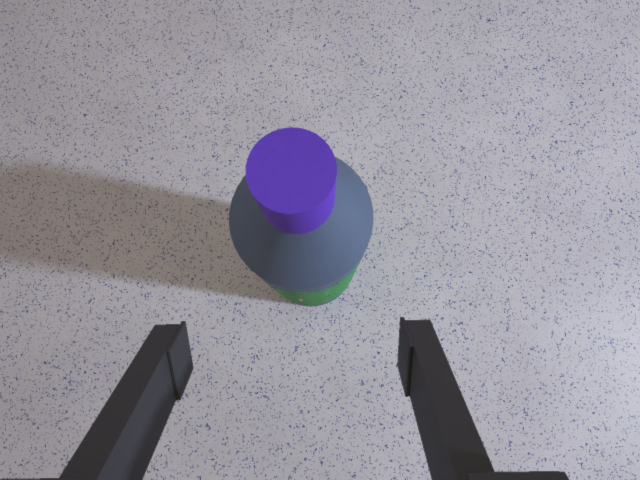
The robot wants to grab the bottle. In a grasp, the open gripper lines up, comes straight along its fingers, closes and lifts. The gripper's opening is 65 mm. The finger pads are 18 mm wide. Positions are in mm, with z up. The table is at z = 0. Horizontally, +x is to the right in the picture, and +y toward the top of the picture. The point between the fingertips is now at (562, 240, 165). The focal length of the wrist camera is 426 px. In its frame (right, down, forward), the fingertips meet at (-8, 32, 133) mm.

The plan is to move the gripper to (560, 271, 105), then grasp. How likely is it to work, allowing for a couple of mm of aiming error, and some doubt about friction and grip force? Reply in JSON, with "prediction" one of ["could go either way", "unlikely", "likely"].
{"prediction": "could go either way"}
